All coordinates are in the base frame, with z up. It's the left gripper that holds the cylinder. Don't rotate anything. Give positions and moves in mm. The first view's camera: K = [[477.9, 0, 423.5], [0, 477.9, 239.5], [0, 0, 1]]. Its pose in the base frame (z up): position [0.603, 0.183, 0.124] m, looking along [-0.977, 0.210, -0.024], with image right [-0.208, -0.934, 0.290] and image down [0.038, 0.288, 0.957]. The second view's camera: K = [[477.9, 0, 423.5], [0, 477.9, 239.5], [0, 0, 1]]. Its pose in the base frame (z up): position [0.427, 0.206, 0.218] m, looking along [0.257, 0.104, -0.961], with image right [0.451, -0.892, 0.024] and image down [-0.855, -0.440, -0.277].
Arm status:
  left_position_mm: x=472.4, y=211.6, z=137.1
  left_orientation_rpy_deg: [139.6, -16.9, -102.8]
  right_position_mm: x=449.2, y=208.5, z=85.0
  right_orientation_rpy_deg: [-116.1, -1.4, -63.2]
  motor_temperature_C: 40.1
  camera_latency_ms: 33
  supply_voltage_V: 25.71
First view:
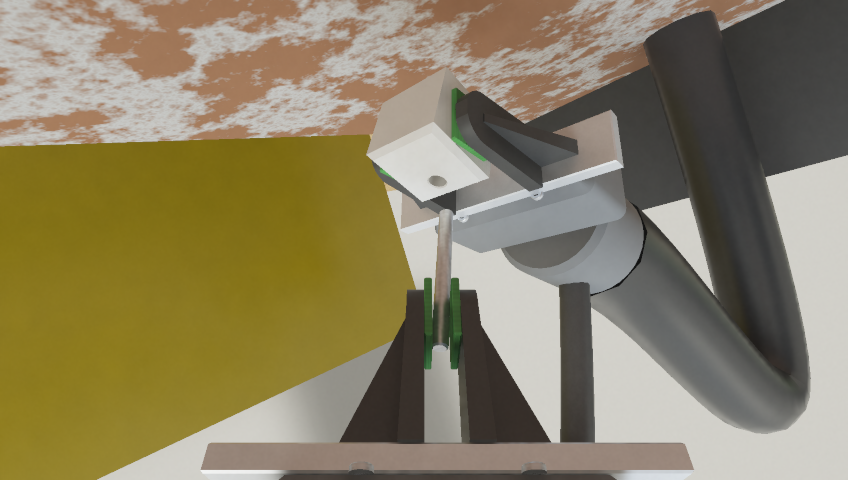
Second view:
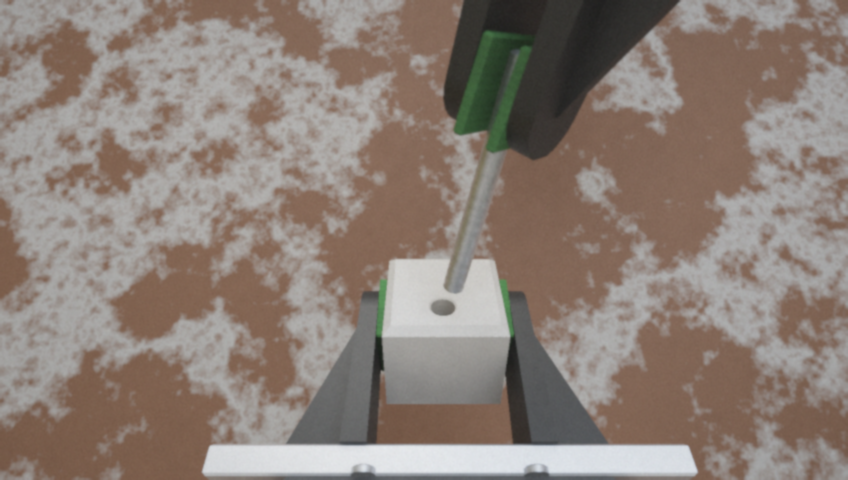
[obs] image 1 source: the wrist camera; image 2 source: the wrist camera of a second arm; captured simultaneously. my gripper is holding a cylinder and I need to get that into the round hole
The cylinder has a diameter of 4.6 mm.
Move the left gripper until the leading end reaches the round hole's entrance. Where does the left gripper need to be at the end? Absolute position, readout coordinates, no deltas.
x=469.7, y=211.9, z=126.0
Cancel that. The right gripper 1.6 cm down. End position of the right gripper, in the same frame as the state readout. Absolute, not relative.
x=449.2, y=208.5, z=69.0
